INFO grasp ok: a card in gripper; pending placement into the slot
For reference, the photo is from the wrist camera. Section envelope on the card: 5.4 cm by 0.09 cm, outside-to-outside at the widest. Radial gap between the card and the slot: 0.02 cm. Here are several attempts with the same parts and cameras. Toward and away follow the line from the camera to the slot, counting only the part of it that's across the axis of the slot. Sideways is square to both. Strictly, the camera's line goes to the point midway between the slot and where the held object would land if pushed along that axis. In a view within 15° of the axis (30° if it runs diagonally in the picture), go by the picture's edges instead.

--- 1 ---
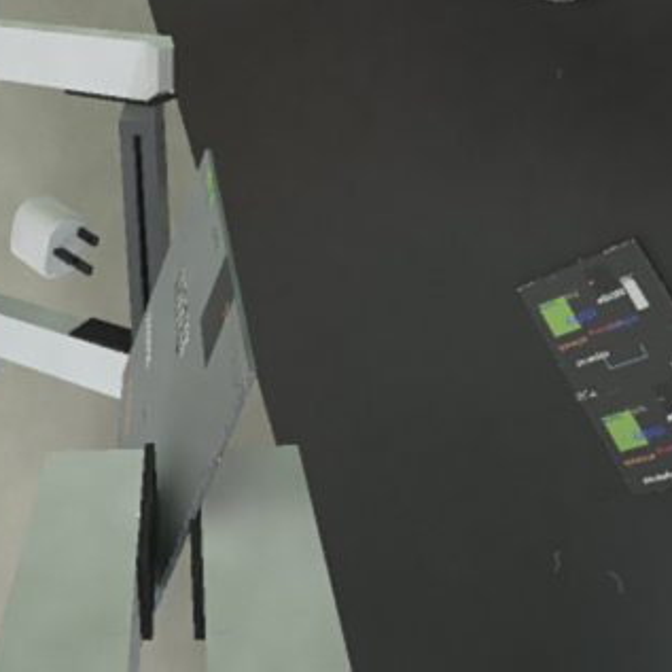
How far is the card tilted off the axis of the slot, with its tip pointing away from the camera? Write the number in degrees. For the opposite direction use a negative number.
-2.3
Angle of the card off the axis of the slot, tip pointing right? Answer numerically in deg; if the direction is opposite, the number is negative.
-2.1
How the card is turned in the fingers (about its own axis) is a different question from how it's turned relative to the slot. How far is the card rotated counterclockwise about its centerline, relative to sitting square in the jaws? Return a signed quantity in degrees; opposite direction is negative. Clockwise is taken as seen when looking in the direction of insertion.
-21.8
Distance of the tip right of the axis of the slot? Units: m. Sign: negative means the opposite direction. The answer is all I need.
0.0044
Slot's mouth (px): [144, 260]
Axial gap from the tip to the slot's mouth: 0.0020 m

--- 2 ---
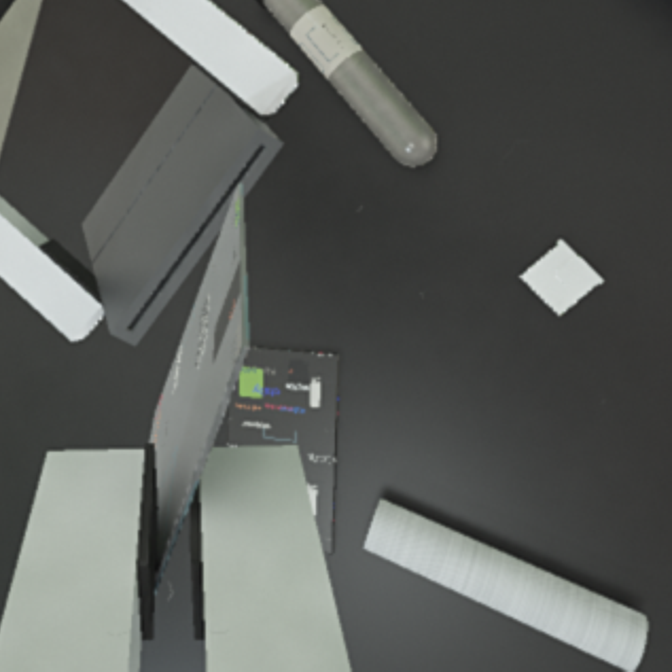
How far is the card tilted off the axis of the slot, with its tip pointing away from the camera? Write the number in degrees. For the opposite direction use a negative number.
16.3
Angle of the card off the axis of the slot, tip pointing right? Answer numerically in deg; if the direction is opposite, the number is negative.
9.8
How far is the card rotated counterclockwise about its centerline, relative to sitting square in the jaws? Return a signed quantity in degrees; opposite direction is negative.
-21.2
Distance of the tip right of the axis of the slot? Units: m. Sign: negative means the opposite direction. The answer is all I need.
-0.0052
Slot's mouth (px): [194, 241]
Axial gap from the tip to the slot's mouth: 0.0212 m

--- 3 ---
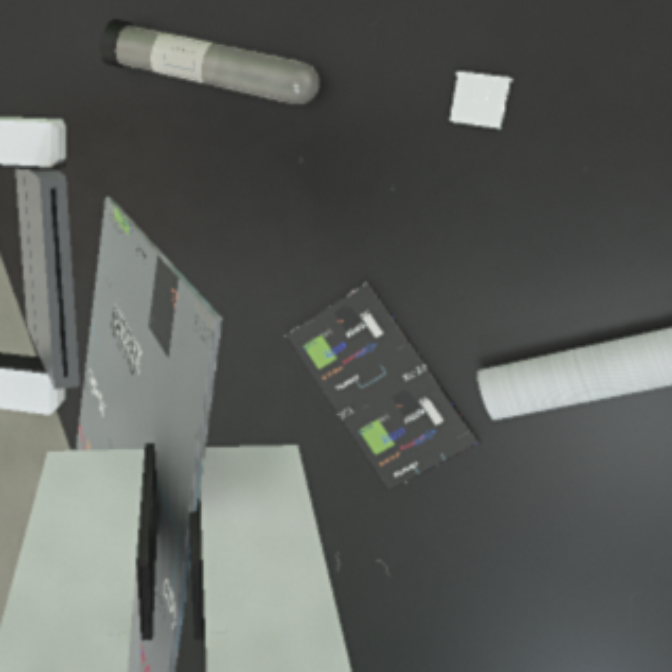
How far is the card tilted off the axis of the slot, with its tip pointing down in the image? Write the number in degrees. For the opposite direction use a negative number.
-0.7
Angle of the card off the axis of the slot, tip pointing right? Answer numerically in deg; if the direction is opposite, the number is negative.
3.8
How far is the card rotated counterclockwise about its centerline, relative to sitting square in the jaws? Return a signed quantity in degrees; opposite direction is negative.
-9.9
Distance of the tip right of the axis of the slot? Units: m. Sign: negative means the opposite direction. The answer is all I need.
-0.0028
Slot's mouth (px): [60, 284]
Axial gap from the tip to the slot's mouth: 0.0617 m

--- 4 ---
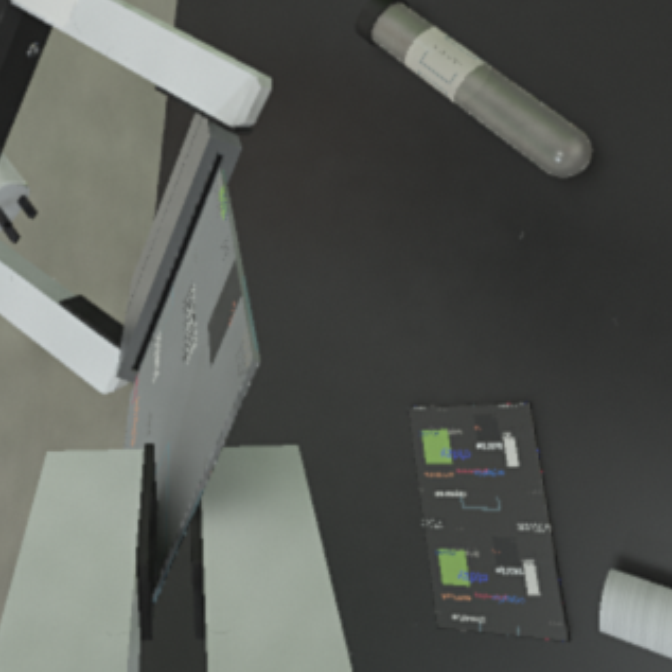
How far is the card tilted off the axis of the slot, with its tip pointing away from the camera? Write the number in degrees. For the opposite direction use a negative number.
-0.2
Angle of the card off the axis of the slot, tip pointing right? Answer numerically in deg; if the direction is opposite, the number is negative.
-0.1
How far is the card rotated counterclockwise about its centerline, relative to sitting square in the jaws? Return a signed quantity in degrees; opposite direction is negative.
-23.0
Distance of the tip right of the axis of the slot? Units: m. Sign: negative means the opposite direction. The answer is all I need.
-0.0001
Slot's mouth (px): [176, 266]
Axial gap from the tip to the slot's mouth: 0.0114 m

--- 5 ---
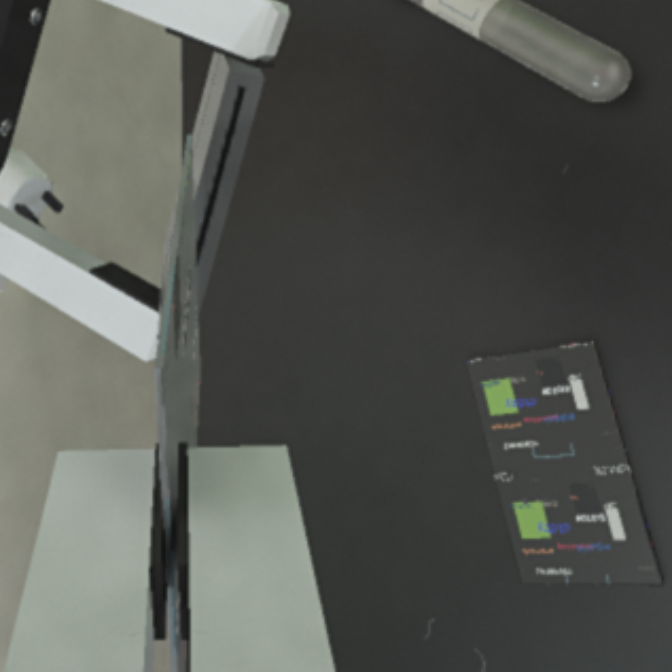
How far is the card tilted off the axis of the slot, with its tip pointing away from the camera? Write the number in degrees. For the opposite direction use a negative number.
-4.9
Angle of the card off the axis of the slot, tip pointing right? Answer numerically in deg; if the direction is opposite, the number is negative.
2.9
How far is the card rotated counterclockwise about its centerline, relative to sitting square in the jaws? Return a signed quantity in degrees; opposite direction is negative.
-0.3
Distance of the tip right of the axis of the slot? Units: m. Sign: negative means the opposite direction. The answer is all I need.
-0.0036
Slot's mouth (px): [208, 213]
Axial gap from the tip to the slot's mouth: 0.0025 m

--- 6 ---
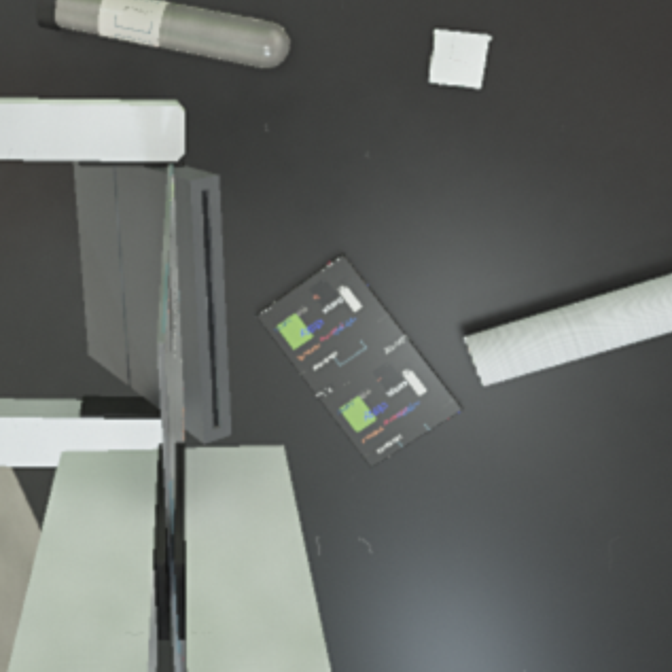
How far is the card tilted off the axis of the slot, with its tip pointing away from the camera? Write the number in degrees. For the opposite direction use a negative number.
24.9
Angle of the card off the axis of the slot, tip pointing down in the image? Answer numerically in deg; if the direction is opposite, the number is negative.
-19.1
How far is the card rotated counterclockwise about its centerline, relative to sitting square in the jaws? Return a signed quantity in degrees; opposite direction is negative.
0.0
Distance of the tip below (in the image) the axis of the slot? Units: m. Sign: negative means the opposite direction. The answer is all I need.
-0.0011
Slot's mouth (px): [211, 312]
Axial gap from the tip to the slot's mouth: 0.0023 m
